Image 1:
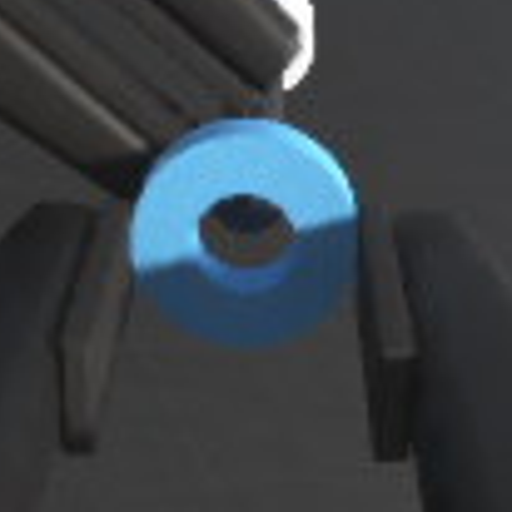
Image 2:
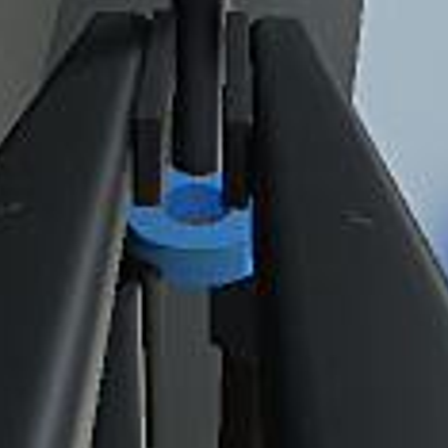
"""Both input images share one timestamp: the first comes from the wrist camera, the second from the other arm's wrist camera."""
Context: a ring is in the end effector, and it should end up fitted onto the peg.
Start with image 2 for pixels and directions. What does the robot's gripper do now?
It's lined up and straight, so slide it straight on.
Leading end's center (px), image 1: [245, 222]
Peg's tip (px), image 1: [247, 198]
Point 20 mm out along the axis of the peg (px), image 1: [241, 283]
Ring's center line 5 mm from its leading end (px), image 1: [244, 243]
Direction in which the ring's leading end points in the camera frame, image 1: [-0.01, -0.29, 0.96]
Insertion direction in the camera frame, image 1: [-0.01, -0.29, 0.96]
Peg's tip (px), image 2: [197, 160]
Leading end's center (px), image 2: [197, 204]
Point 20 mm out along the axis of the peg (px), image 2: [195, 293]
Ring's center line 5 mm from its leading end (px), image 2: [196, 237]
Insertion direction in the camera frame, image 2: [0.04, -0.92, -0.39]
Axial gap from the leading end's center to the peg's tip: 6 mm
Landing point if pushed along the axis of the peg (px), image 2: [197, 160]
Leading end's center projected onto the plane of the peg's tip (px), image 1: [247, 198]
